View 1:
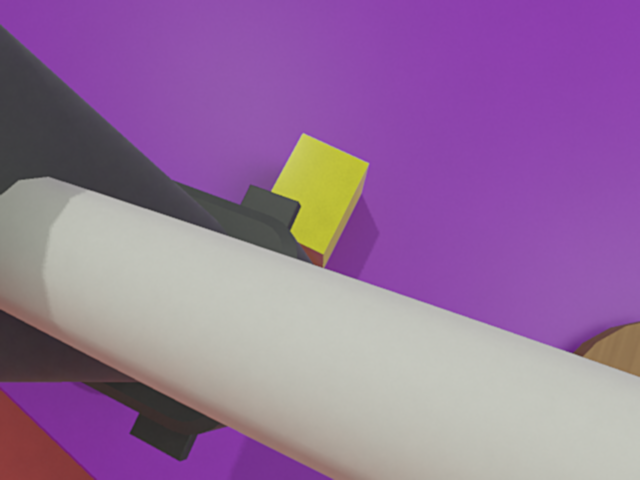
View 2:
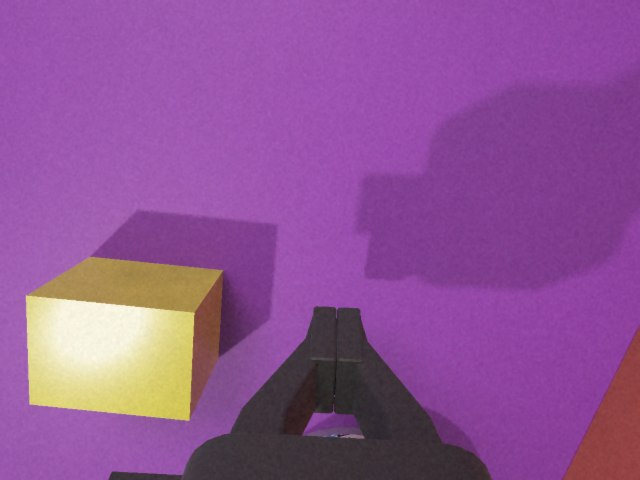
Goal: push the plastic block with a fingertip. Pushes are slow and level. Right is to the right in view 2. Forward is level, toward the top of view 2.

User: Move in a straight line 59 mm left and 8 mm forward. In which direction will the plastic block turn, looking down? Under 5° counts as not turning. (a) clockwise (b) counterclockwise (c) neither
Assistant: b
